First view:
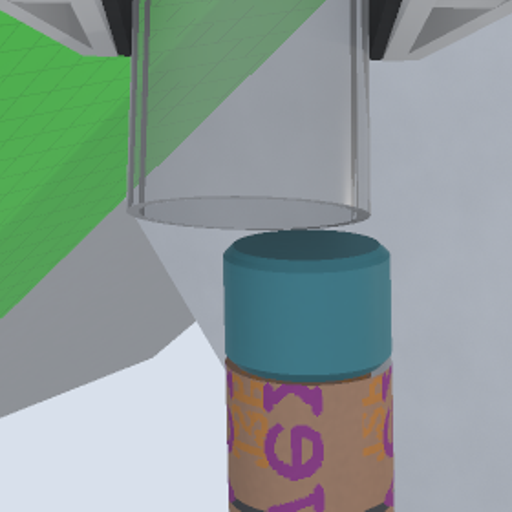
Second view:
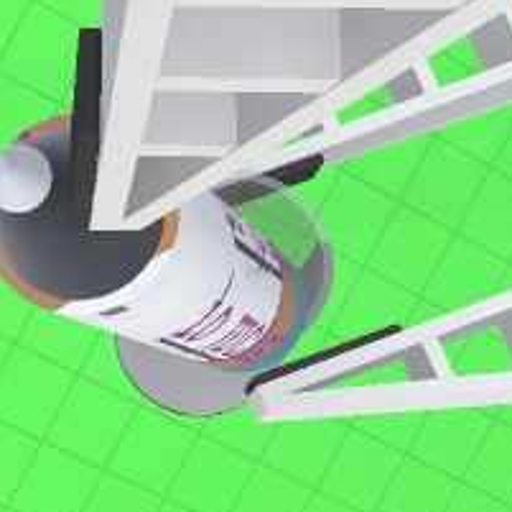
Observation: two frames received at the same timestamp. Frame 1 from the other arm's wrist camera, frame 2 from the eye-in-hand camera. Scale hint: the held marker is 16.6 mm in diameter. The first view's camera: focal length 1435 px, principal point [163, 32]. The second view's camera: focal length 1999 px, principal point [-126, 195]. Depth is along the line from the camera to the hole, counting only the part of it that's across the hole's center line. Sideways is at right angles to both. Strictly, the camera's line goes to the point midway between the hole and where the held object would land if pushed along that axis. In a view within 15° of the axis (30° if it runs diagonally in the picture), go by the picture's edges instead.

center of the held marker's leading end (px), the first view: [305, 244]
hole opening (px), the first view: [247, 214]
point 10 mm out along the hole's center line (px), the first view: [246, 317]
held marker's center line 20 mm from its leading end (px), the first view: [309, 441]
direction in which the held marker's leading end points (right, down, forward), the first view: [-0.03, -1.00, -0.06]
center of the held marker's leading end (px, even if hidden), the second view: [240, 305]
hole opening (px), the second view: [238, 261]
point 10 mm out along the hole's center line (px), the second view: [250, 240]
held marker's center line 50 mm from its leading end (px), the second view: [168, 264]
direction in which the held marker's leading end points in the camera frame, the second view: [0.32, 0.13, 0.94]
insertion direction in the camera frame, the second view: [0.03, 0.29, 0.96]
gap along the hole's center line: 3 mm
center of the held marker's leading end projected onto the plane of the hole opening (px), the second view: [238, 310]
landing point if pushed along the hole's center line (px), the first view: [305, 219]
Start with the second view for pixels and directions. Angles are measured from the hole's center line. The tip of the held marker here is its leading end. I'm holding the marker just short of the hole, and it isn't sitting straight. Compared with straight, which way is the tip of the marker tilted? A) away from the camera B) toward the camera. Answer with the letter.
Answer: A
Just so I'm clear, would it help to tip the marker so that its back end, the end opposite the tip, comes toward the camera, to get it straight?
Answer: No
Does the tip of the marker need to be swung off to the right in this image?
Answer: No.
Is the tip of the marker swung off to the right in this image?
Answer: Yes.
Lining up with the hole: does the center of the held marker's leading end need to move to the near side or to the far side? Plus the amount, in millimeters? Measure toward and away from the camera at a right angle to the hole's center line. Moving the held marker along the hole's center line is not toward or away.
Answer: far side, 6 mm
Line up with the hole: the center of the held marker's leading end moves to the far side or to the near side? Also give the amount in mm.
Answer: far side, 6 mm
